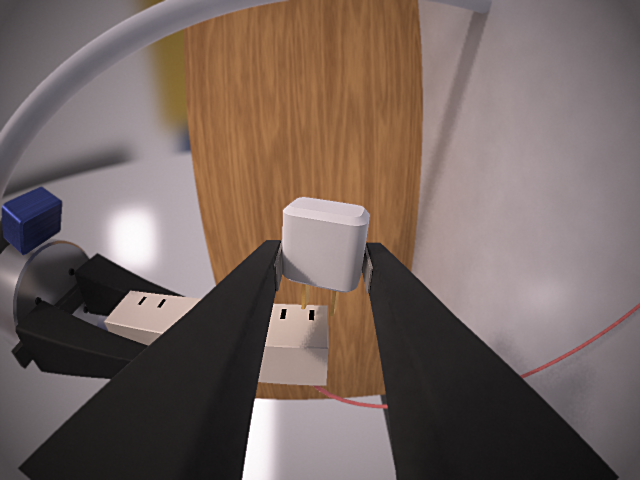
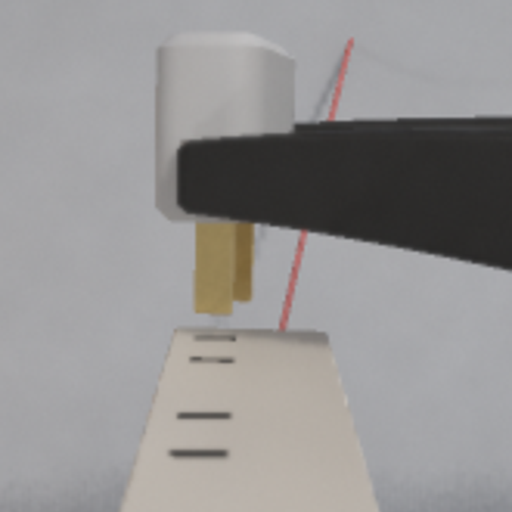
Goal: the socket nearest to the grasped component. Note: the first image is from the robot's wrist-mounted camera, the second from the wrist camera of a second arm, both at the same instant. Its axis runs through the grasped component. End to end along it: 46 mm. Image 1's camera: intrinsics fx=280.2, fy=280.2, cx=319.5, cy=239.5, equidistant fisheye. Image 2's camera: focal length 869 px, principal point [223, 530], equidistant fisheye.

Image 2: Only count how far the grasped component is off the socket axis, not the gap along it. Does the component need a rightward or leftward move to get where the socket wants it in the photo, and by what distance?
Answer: Leftward, 1.7 mm

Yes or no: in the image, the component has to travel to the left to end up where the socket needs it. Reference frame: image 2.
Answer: Yes

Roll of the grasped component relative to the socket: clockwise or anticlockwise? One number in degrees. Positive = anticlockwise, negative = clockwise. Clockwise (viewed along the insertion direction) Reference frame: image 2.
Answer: -15

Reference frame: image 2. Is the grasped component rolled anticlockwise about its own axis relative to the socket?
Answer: No

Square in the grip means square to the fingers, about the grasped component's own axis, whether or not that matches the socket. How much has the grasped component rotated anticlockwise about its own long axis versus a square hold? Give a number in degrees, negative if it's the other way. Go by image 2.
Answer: -15

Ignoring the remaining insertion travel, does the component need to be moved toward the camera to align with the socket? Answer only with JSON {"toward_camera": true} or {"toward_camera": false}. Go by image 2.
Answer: {"toward_camera": true}

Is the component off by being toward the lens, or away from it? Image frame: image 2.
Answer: Away from the lens, 9.5 mm.

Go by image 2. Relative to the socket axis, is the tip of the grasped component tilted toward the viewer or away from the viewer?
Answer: Toward

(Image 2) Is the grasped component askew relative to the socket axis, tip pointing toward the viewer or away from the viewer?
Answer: Toward

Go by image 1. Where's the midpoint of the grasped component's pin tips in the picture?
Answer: [319, 308]

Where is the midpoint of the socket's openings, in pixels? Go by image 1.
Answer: [297, 314]

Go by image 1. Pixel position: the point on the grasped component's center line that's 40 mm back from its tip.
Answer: [326, 222]

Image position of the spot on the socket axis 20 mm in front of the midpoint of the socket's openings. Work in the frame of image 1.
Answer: [296, 277]

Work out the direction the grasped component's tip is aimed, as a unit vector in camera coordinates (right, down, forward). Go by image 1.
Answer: [-0.07, 0.90, 0.43]

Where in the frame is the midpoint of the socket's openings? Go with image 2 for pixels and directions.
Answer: [213, 348]

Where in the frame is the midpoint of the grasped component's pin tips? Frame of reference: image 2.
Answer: [224, 307]

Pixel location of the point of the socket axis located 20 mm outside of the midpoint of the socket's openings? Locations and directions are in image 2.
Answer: [215, 230]

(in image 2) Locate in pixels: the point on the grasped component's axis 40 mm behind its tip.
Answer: [229, 78]

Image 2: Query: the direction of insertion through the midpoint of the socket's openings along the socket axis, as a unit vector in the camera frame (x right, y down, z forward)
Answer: [-0.02, 0.88, 0.48]

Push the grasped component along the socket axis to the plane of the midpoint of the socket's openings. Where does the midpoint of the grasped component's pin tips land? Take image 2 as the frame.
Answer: [224, 333]

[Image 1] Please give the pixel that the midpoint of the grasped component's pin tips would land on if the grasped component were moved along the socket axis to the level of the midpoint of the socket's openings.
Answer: [318, 317]

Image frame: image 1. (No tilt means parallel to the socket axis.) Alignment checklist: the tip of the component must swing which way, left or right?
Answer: right

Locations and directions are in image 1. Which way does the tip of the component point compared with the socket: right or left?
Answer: Left
